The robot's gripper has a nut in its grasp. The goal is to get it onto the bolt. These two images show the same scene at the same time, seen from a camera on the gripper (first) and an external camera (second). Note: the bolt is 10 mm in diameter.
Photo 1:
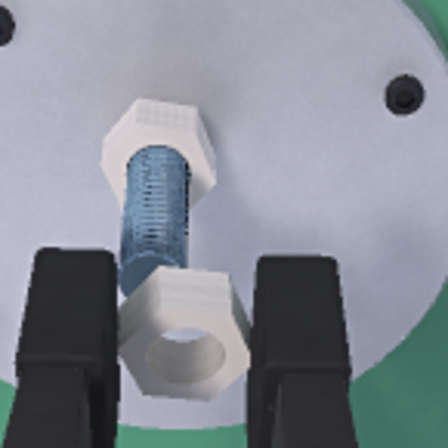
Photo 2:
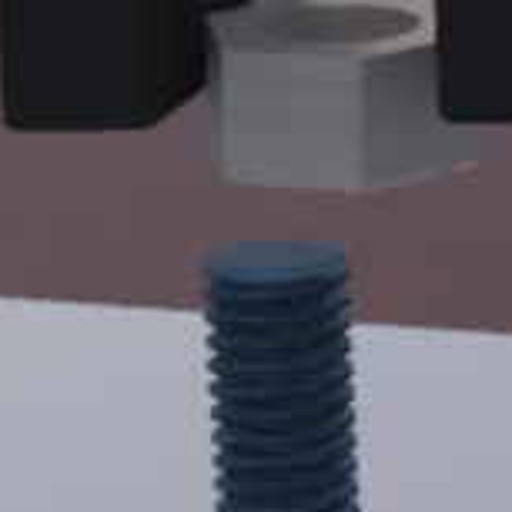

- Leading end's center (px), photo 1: [184, 313]
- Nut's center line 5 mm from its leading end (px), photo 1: [185, 338]
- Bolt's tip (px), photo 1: [151, 282]
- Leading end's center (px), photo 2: [340, 155]
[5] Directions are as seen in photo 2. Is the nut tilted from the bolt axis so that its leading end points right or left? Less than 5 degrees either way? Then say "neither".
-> neither
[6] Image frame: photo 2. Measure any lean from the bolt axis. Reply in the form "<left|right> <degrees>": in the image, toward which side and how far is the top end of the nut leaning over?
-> right 2
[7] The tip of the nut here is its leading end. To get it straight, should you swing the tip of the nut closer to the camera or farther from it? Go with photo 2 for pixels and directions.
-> closer
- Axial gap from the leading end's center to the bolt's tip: 6 mm
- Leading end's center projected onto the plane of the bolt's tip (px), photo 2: [344, 254]
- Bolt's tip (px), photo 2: [274, 254]
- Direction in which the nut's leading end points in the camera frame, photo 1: [-0.04, -0.77, 0.64]
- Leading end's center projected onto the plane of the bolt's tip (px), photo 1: [184, 285]
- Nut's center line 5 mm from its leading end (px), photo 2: [339, 78]
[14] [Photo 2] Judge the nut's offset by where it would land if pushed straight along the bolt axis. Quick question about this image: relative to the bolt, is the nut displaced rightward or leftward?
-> It's displaced rightward.
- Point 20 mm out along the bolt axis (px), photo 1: [145, 377]
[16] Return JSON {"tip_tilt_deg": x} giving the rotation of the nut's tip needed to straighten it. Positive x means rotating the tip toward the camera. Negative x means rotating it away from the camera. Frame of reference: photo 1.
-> {"tip_tilt_deg": -3}
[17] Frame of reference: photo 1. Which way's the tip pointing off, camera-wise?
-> Toward the camera.
